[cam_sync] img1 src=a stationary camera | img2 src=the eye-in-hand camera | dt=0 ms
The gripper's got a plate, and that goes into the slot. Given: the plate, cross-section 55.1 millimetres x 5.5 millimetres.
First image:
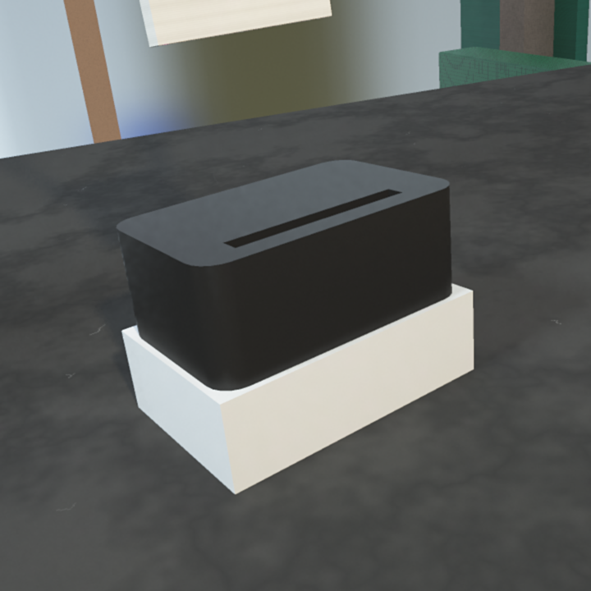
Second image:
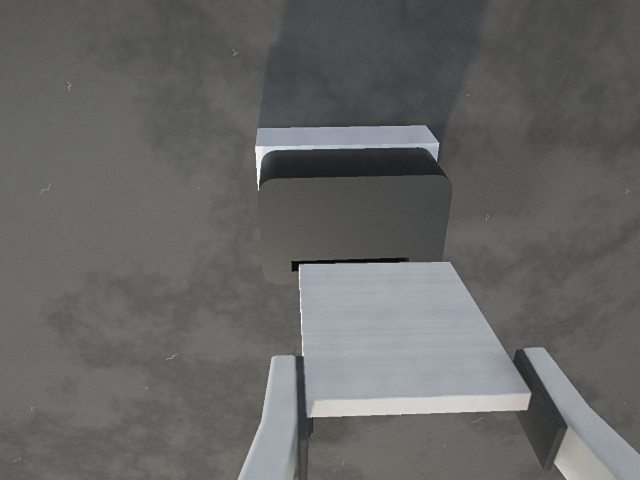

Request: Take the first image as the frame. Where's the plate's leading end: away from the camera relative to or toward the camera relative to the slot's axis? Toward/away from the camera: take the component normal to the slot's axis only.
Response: away
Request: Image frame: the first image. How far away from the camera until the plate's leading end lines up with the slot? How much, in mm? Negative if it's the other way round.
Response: -25
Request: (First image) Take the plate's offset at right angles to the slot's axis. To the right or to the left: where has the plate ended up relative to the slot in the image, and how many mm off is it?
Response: To the left, 14 mm
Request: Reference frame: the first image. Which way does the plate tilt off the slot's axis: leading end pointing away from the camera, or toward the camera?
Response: toward
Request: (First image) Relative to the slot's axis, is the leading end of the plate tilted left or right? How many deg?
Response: right, 3 degrees
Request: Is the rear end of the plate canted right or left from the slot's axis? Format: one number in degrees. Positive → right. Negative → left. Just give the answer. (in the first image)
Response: -3
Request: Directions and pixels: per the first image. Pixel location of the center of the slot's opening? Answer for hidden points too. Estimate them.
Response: (318, 216)
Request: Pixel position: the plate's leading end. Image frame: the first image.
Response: (245, 31)
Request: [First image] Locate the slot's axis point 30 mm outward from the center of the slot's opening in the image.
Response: (306, 101)
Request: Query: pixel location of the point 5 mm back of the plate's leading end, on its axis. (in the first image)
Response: (242, 11)
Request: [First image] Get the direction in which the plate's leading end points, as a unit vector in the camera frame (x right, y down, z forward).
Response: [0.17, 0.93, 0.33]
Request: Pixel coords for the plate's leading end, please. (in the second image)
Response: (374, 269)
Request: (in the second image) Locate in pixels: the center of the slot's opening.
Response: (350, 264)
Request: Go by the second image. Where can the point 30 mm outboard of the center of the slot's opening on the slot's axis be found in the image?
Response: (358, 303)
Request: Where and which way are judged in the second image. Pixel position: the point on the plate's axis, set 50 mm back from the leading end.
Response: (402, 356)
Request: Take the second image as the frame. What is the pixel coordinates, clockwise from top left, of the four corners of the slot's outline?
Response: (291, 261), (409, 257), (408, 267), (291, 271)
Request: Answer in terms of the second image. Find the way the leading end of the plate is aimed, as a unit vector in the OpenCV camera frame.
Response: [-0.06, -0.43, 0.90]
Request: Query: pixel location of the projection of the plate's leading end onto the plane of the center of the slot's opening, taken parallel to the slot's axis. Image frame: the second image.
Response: (358, 210)
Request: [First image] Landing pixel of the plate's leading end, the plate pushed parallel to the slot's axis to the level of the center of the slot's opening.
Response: (266, 195)
